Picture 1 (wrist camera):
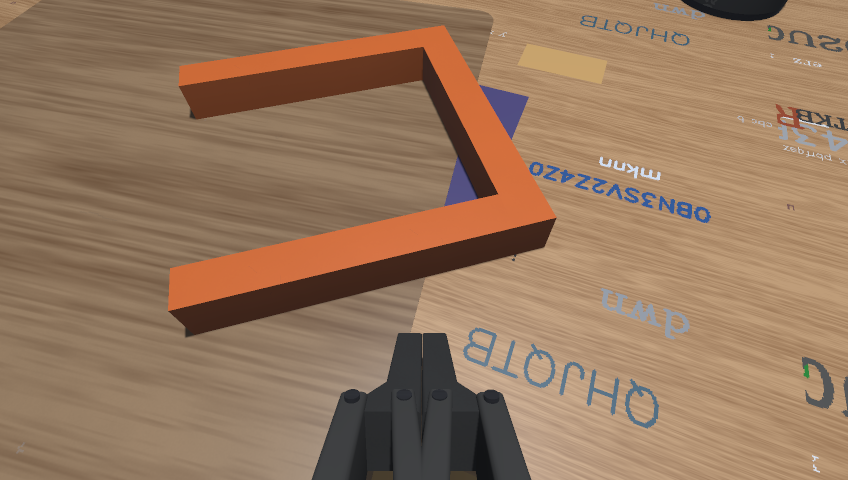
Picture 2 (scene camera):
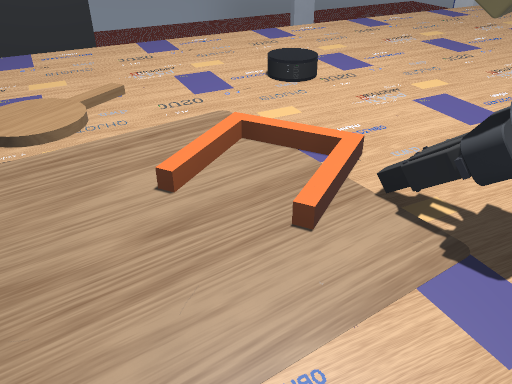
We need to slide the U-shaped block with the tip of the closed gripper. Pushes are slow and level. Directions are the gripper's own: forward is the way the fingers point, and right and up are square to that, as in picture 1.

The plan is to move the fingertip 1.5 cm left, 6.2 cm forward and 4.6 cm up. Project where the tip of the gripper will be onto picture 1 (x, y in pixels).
[390, 202]

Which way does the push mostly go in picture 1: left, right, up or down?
up

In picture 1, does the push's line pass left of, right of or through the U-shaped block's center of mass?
Through it

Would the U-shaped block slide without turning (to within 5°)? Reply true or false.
true

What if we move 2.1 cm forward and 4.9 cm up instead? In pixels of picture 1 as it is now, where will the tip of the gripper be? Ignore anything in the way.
[422, 220]
